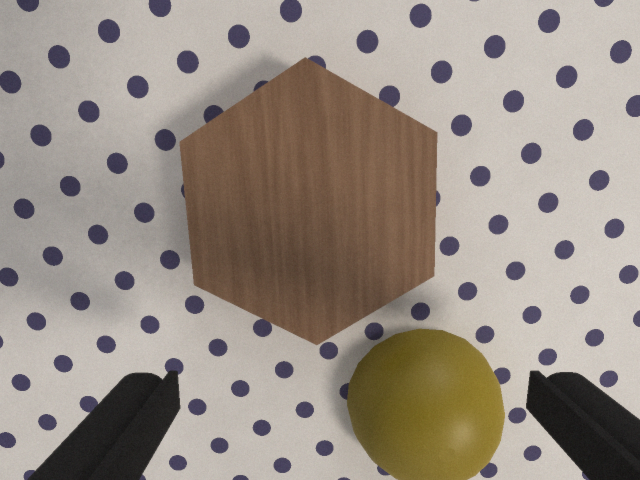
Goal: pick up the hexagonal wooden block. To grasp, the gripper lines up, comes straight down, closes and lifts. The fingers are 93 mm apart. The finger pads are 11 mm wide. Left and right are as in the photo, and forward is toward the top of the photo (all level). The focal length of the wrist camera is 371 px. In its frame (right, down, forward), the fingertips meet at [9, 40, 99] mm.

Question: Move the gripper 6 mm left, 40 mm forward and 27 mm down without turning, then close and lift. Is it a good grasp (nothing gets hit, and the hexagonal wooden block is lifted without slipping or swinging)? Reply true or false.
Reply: true
